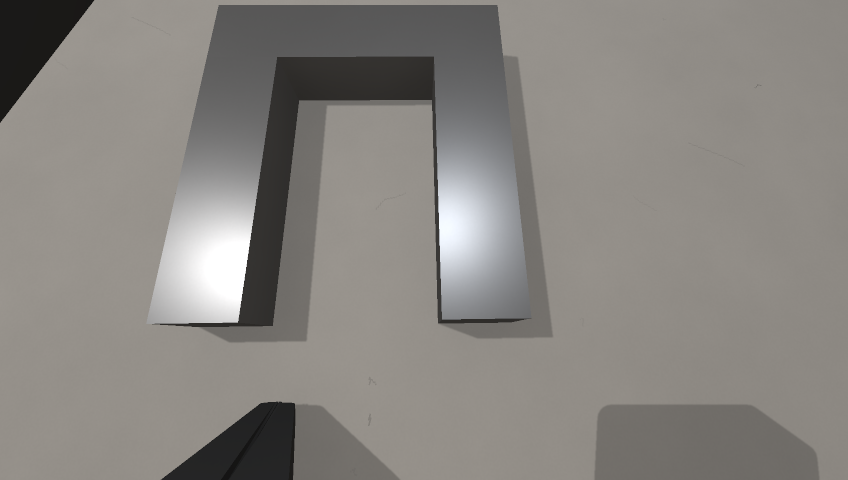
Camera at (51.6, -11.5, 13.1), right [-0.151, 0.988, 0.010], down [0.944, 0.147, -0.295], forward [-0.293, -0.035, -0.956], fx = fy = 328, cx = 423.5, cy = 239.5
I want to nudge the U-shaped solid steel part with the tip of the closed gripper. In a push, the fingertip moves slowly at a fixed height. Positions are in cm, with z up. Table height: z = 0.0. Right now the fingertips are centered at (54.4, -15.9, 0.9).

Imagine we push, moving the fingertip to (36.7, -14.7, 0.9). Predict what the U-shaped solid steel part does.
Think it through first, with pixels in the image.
The push goes from (279, 406) to (403, 16).
In the image, it goes mostly up.
The center of mass is at (358, 134). Projected to the push's height, it's at (359, 139).
The push's line passes through the center of mass.
Pushing up, through the center of mass, slides it with almost no turn.
Answer: It slides along with almost no turn.

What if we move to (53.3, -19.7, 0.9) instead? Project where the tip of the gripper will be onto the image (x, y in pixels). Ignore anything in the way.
(179, 354)

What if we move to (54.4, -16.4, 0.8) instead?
(264, 401)
